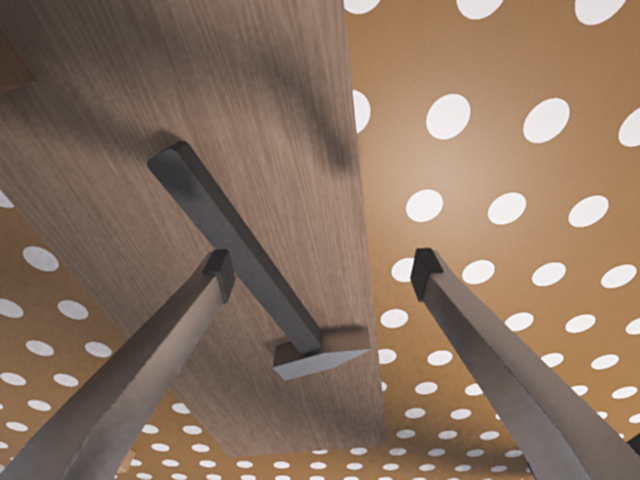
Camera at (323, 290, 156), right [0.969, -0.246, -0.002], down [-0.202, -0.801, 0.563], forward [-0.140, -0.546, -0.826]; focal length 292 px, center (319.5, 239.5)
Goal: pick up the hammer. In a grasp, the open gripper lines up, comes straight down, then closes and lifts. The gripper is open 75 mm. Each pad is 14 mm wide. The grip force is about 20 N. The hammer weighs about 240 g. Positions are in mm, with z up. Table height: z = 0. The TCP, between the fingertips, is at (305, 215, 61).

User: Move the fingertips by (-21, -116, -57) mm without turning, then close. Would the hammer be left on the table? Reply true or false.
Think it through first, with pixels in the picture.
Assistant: Open fingertips: (284, 332) and (377, 332)
Their height above the table: 3 mm
Way in: clear.
The fingers overlap it by 17 mm from their tips.
Width at the pads: 61 mm
Once gripped, the pads press on it about 10° from head-on.
Weight: about 240 g
Center of mass: (308, 344), 19 mm horizontally from the middle of where it's gripped
The pads can hold that.
Answer: false

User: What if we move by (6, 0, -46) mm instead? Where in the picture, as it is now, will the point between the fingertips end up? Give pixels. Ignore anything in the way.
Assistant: (333, 208)

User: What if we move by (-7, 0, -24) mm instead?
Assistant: (308, 234)
